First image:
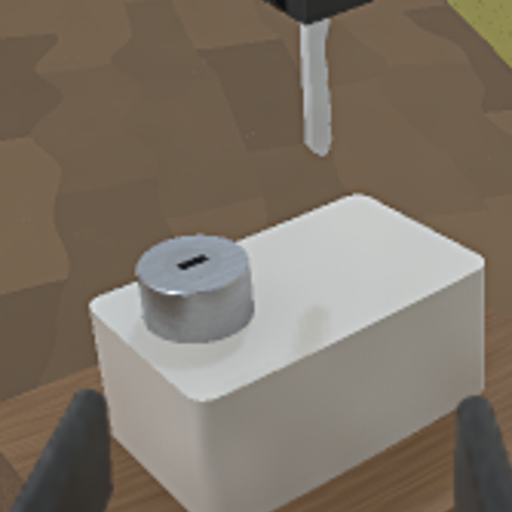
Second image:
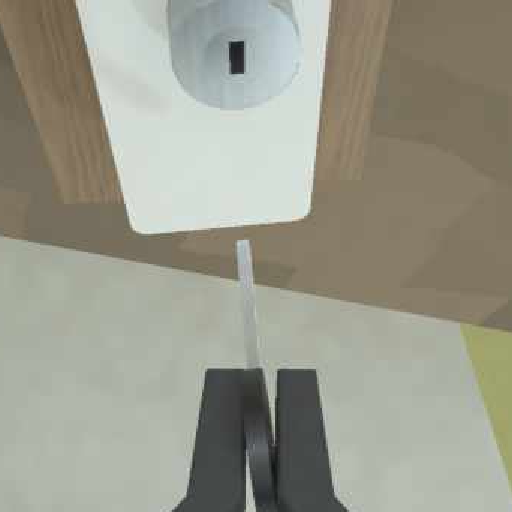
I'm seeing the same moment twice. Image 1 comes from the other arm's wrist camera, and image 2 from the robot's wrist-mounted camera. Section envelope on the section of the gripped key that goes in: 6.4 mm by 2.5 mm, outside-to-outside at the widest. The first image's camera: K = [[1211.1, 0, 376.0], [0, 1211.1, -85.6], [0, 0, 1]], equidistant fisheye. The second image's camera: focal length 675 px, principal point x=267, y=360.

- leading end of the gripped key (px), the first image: x=320, y=152
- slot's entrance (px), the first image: x=192, y=262
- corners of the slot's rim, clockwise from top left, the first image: x=175, y=265, x=202, y=254, x=209, y=260, x=182, y=270
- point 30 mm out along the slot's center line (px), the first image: x=178, y=134
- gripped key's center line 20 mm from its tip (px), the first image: x=316, y=70
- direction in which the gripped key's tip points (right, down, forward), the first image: [0.02, 0.95, 0.30]
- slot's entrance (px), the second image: x=237, y=57
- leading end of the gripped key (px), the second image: x=242, y=243
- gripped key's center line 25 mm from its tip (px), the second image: x=252, y=342
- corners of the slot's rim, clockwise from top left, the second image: x=228, y=41, x=244, y=40, x=245, y=73, x=229, y=74
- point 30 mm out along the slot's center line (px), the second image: x=257, y=179
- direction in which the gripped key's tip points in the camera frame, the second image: [-0.09, -0.86, 0.50]
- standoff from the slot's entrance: 15 mm
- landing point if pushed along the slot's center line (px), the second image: x=235, y=191
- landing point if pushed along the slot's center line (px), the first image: x=324, y=212
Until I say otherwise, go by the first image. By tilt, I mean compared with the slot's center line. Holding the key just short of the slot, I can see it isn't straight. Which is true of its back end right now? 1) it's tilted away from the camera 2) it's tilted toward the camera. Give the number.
2
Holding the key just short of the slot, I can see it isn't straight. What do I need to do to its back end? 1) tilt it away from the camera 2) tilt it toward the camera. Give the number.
1
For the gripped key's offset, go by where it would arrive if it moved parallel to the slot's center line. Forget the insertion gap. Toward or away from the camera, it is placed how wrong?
Too far away from the camera
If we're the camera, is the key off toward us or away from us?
away from us
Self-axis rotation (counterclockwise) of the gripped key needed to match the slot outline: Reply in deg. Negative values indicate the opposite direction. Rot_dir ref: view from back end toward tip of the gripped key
-6
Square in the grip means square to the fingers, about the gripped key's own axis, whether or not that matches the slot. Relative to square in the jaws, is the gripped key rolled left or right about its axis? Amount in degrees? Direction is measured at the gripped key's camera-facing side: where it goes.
6° right
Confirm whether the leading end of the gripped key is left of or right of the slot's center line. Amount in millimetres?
29 mm right
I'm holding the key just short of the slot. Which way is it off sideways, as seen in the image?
Right.
